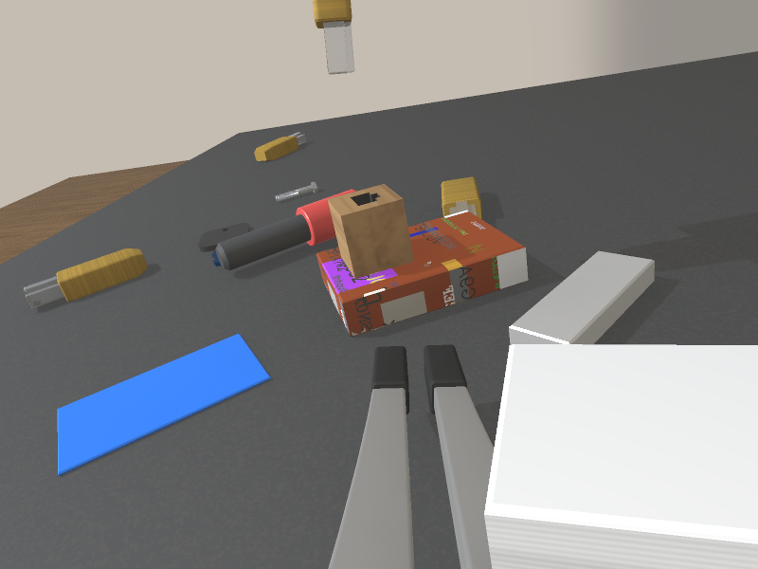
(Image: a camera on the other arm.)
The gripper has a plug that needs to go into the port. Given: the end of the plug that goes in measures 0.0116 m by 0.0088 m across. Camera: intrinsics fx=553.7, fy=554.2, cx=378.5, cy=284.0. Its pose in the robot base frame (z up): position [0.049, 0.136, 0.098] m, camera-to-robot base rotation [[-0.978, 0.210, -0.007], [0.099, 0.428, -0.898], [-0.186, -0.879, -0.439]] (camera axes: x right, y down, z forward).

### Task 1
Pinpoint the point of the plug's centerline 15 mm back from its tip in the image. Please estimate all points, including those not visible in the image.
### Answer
[333, 24]
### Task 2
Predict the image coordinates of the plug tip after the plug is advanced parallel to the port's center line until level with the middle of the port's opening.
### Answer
[363, 194]
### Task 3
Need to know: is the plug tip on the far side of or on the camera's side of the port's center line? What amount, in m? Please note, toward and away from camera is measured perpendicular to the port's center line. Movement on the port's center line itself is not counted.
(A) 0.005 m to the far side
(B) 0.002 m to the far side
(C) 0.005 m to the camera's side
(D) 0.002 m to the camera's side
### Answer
A
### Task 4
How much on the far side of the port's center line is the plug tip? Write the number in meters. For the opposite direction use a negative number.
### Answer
0.005
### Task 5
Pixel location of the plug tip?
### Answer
[338, 73]
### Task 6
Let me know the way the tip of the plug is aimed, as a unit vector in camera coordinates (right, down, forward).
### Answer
[0.08, 0.95, 0.31]
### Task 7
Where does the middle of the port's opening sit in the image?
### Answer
[363, 198]
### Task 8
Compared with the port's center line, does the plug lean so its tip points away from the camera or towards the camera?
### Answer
Towards
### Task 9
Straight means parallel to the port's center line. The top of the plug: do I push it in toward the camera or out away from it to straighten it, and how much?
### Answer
In toward the camera, 7.6 degrees
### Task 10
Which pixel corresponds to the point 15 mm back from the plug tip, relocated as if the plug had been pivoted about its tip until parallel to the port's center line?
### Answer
[328, 24]
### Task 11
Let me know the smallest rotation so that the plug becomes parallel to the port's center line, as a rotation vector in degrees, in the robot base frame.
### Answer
[-7, 7, 0]
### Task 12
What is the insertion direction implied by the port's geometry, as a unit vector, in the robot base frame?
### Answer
[0.00, 0.00, -1.00]
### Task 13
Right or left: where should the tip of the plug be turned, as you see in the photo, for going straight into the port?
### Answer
right
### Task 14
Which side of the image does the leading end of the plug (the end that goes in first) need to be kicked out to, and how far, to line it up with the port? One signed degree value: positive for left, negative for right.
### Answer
-6.8°
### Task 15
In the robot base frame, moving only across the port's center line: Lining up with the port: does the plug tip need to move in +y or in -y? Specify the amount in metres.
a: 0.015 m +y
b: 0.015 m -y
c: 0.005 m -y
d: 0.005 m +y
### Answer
d
